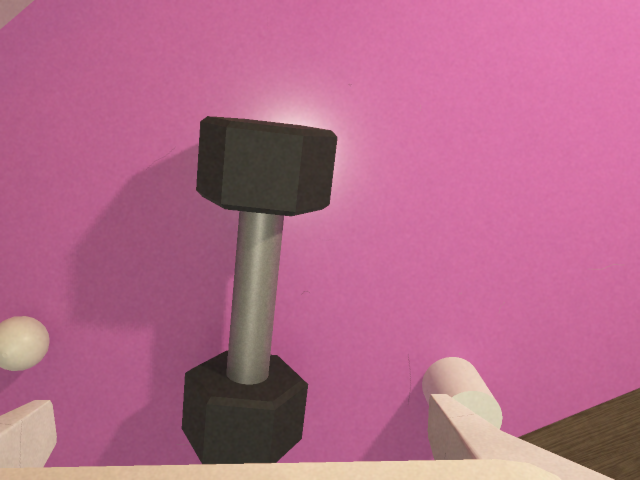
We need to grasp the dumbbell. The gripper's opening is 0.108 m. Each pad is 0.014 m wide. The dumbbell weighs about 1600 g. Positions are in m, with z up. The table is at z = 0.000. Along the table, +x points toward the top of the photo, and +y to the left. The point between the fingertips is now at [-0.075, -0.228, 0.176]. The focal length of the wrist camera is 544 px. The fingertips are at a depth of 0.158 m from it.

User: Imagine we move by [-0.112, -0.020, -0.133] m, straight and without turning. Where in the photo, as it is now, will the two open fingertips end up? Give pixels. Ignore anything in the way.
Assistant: [216, 465] and [403, 462]

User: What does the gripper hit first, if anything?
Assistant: The dumbbell

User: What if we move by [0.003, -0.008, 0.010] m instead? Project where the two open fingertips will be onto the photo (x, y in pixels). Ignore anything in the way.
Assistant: [66, 430] and [466, 423]

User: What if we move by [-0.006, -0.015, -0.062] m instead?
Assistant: [163, 348] and [431, 345]

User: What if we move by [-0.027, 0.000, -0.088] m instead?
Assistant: [147, 366] and [384, 362]

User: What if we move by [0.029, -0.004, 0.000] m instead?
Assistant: [58, 327] and [448, 322]
